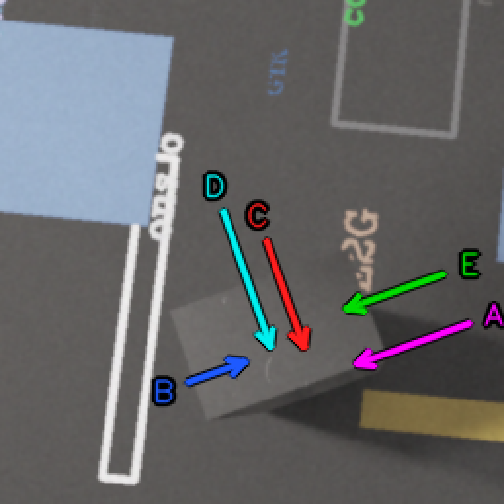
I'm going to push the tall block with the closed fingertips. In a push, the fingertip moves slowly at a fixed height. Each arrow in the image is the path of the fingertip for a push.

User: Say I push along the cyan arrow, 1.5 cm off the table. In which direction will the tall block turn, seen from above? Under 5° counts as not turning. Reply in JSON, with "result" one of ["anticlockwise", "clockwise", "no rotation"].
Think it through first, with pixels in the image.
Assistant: The push goes from [223, 211] to [270, 346].
In the image, it goes mostly down.
The center of mass is at [296, 347]. Projected to the push's height, it's at [305, 354].
The push's line passes left of the center of mass.
Pushing down, left of the center of mass, turns it counterclockwise.
Answer: {"result": "anticlockwise"}
